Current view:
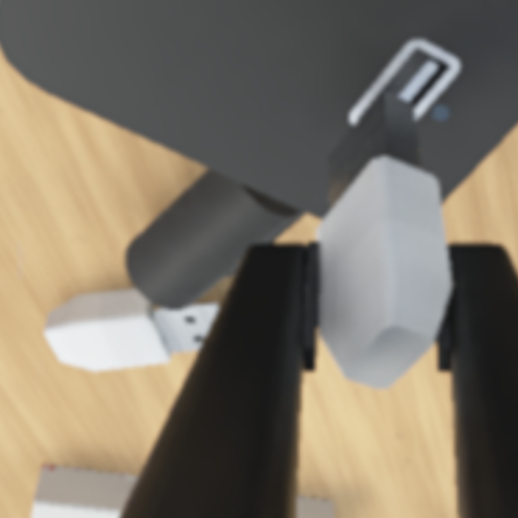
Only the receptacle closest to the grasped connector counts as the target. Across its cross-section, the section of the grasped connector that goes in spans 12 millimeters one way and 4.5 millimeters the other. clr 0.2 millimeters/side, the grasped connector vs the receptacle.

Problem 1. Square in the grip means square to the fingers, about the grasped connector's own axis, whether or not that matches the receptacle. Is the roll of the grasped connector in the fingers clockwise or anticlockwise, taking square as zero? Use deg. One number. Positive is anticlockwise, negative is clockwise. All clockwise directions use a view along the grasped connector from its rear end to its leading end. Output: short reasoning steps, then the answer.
Across its leading end, its midline runs from [353, 123] to [386, 137]
Square in the fingers, that would run from [350, 131] to [389, 129]
So it's rolled about 32° clockwise
So: -32
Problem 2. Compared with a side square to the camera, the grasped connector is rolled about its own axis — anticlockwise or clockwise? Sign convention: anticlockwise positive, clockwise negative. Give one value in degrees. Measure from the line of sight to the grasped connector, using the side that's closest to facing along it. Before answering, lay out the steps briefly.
Across its leading end, its midline runs from [353, 123] to [386, 137]
Square to the camera, that would run from [350, 132] to [389, 129]
So it's rolled about 35° clockwise
So: -35
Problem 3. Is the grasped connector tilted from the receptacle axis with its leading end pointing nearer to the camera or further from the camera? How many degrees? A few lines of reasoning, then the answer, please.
If it were straight, the grasped connector would be seen about 40° from end-on
It's seen about 42° from end-on
Its rear end leans 42 - 40 = 2° further from the camera, so its leading end points nearer to the camera
So: Nearer, 2°
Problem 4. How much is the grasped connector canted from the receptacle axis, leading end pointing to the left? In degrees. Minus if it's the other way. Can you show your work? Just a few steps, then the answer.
Leading end at [370, 130]
30 mm back along its center line: [386, 337]
If it were straight, that would be at [368, 330]
The difference has a component of 17.2 px to the right
At about 10.37 px/mm, that's 17.2 / 10.37 = 1.7 mm
Its rear end leans asin(1.7 / 30) = 3° that way, so its leading end points to the left
So: 3
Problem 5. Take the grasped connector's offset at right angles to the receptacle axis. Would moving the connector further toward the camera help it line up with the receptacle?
Yes
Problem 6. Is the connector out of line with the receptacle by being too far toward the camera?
No
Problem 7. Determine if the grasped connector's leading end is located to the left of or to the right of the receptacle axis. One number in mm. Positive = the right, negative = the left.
-3.9
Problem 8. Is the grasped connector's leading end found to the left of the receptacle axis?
Yes
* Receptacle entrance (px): [403, 92]
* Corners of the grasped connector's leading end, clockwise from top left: [381, 87], [415, 102], [359, 170], [326, 157]
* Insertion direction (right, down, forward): [0.00, -0.70, 0.71]
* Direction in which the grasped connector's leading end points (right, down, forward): [-0.06, -0.73, 0.69]
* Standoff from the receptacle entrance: 4.7 mm
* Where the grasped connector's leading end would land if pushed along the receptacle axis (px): [370, 105]
